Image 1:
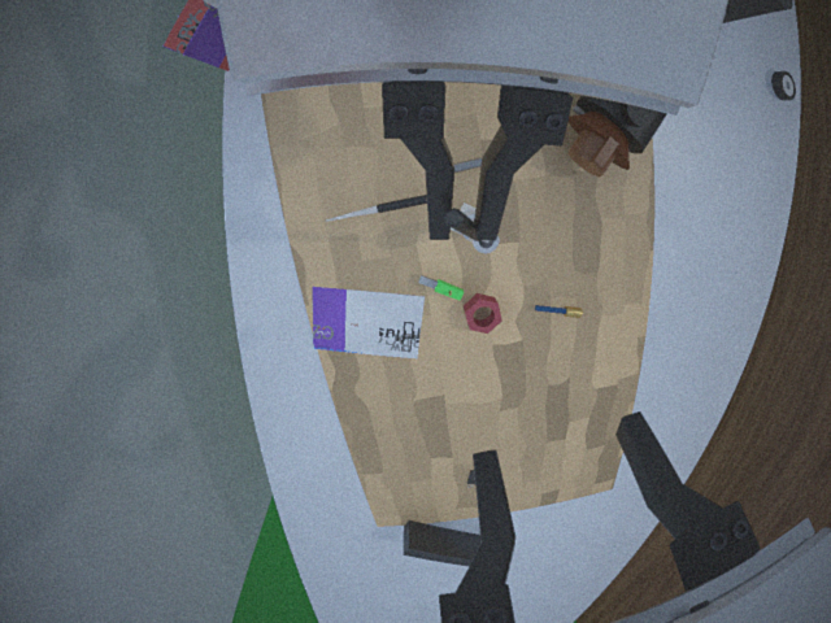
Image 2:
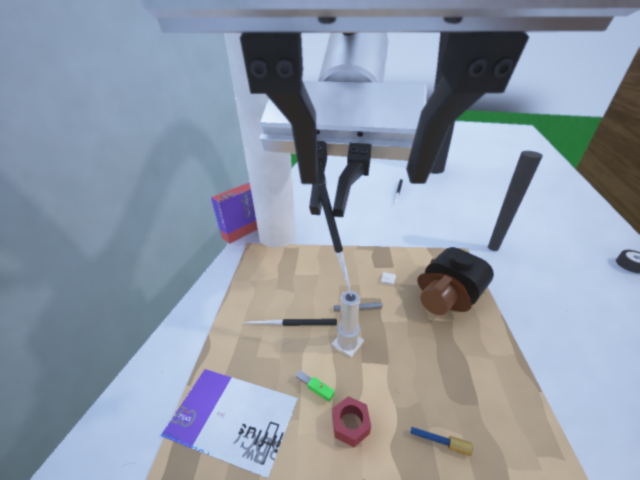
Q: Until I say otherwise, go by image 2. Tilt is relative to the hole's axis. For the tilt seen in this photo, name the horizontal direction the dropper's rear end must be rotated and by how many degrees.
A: Right, 17°
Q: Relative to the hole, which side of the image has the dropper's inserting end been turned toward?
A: Right
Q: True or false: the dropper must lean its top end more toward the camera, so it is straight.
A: True
